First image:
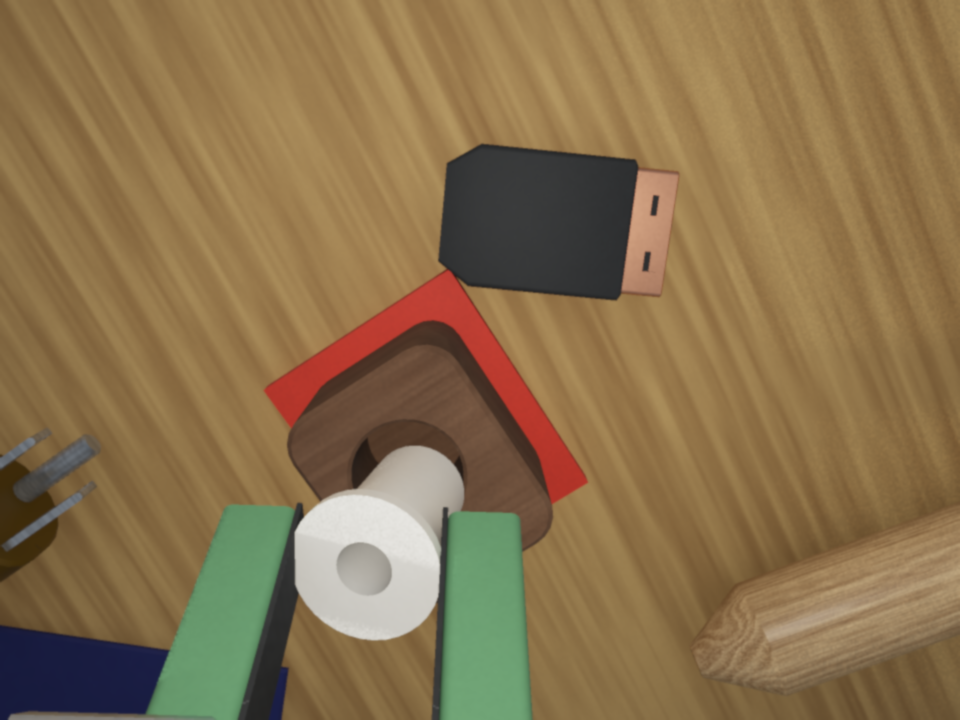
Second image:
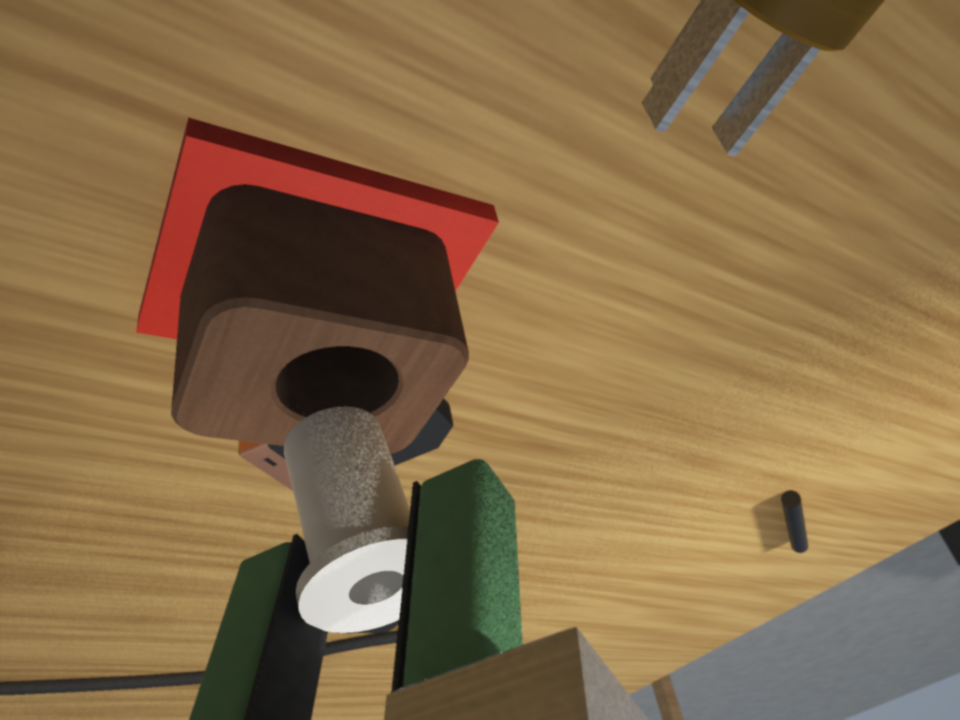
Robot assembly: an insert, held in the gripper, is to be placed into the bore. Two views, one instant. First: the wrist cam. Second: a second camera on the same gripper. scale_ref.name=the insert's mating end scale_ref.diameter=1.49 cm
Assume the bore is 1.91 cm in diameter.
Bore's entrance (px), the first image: (407, 477)
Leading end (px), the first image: (418, 490)
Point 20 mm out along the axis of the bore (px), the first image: (397, 527)
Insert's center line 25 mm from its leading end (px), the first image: (366, 565)
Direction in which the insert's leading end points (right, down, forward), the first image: [0.20, -0.23, 0.95]
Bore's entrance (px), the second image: (338, 388)
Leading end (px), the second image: (333, 441)
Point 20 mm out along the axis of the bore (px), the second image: (347, 500)
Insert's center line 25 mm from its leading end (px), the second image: (374, 580)
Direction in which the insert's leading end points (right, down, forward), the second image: [-0.34, -0.66, 0.67]
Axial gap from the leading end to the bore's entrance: 8.4 mm
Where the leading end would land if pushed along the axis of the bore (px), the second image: (330, 397)
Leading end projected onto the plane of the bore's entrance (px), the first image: (421, 471)
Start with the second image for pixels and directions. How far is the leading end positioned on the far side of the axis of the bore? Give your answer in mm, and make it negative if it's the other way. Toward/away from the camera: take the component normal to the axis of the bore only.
2.2
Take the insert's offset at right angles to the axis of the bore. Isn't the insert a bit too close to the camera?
No
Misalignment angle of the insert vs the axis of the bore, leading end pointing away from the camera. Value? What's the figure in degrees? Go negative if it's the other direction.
8
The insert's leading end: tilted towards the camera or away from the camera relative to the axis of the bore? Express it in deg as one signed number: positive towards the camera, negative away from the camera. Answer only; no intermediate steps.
-8
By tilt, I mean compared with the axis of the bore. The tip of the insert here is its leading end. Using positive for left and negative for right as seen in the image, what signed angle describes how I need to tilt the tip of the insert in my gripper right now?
-9°
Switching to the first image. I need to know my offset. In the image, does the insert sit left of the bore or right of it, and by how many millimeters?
Right of it, 2.2 mm
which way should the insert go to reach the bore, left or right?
left
